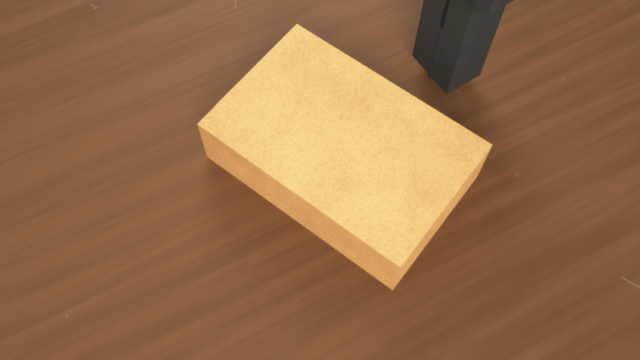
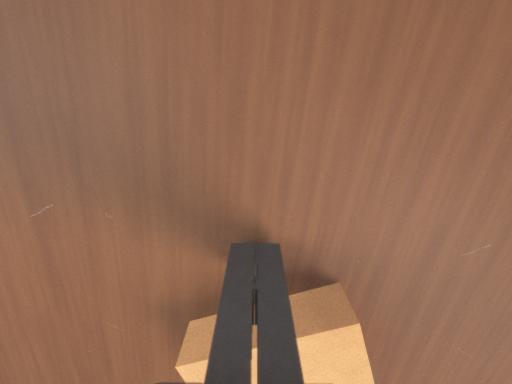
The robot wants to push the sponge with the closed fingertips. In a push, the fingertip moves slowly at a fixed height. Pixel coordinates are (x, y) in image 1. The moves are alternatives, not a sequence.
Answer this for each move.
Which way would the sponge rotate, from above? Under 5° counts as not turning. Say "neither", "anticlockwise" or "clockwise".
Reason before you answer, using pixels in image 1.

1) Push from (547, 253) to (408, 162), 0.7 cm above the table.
Center of mass: (342, 151)
Looking along the push, its line passes 1.6 cm right of the center of mass.
Pushing on the right turns it counterclockwise.
Answer: anticlockwise

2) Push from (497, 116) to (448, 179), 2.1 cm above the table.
Center of mass: (342, 151)
Looking along the push, its line passes 4.3 cm left of the center of mass.
Pushing on the left turns it clockwise.
Answer: clockwise

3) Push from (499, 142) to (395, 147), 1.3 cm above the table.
Center of mass: (342, 151)
Looking along the push, its line passes 0.1 cm right of the center of mass.
The fingertip meets that side 49° from head-on, so it slides along it, and the force ends up left of the center of mass.
That turns it clockwise.
Answer: clockwise

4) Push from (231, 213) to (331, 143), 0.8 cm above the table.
Center of mass: (342, 151)
Looking along the push, its line passes 0.9 cm left of the center of mass.
Pushing on the left turns it clockwise.
Answer: clockwise

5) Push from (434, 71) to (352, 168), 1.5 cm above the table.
Center of mass: (342, 151)
Looking along the push, its line passes 0.8 cm left of the center of mass.
Pushing on the left turns it clockwise.
Answer: clockwise
